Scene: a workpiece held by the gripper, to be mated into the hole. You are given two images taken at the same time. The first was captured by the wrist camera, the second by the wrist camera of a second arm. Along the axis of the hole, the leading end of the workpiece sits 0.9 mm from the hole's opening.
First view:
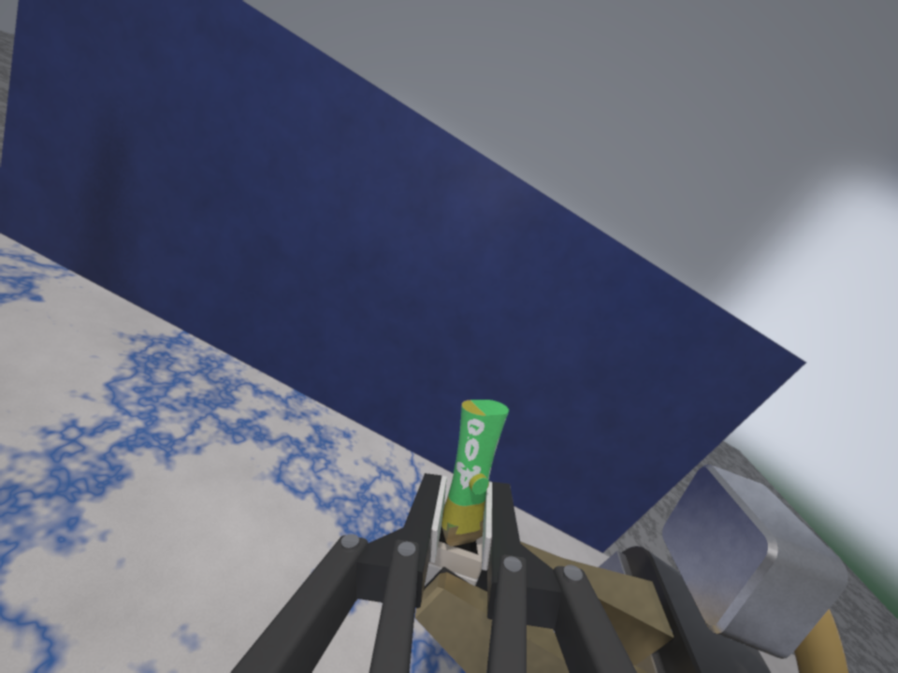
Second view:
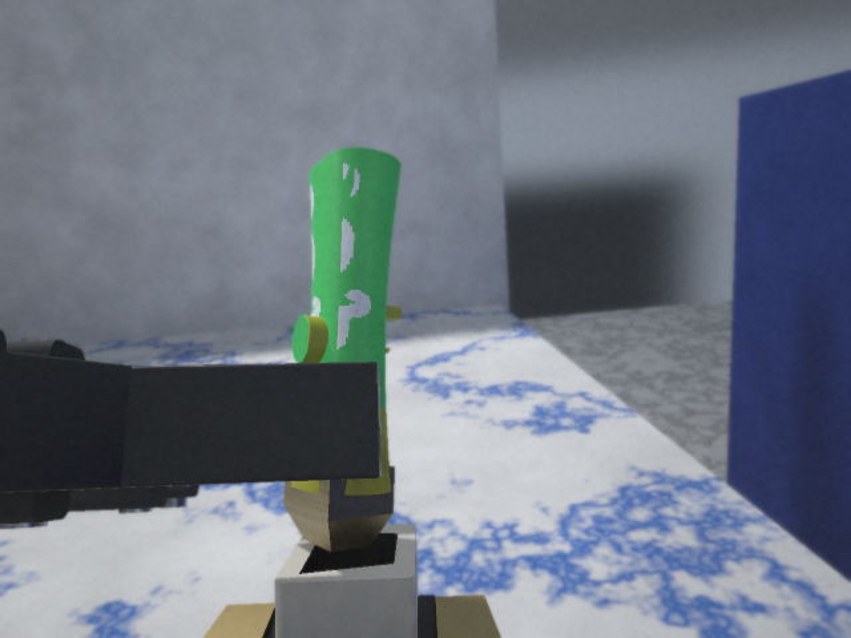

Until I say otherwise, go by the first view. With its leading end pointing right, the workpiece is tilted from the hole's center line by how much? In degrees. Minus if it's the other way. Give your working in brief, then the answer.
Leading end at x=458, y=537
30 mm back along its center line: x=474, y=462
If it were straight, that would be at x=483, y=467
The difference has a component of 11.2 px left
At about 3.13 px/mm, that's 11.2 / 3.13 = 3.6 mm
Its tail end leans asin(3.6 / 30) = 7° that way, so its leading end points right
So: +7

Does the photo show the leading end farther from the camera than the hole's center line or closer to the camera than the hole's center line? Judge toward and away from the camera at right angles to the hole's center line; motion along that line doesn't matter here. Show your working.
The first view: leading end at x=458, y=537, hole at x=457, y=535
The second view: leading end at x=338, y=543, hole at x=354, y=549
Let g be the gap along the axis, d the offset away from the first view's camera, and s the offset to the right in the first view
s ≈ 0.6 mm
In the first view it looks -0.6 mm out along the axis: 0.73 g + 0.68 d = -0.6
In the second view it looks -2.0 mm across the axis (right is positive): 0.97 d - 0.26 s = -2.0
Solving: g = 0.9 mm, d = -1.9 mm
So: Closer

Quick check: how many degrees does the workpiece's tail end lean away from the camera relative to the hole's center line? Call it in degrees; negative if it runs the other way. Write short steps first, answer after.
If it were straight, the workpiece would be seen about 47° from end-on
It's seen about 50° from end-on
Its tail end leans 50 - 47 = 3° farther from the camera, so its leading end points closer to the camera
So: +3

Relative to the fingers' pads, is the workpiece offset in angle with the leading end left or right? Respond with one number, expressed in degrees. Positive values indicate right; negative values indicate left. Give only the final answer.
-5

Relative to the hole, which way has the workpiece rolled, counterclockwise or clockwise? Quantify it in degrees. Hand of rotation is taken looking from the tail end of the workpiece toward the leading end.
32° counterclockwise

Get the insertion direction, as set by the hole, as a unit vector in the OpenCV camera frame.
[-0.27, 0.91, 0.31]

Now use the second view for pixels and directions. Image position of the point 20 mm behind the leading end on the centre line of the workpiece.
x=345, y=384

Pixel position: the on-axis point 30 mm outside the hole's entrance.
x=347, y=312

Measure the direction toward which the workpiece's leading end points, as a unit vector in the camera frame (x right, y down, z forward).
[-0.02, 0.99, -0.17]

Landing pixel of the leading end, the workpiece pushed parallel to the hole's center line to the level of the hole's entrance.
x=338, y=550

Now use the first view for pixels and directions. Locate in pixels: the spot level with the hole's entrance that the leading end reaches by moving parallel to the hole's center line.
x=457, y=539

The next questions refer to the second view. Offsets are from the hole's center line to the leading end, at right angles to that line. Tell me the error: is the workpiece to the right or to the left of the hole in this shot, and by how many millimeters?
To the left, 2.0 millimeters
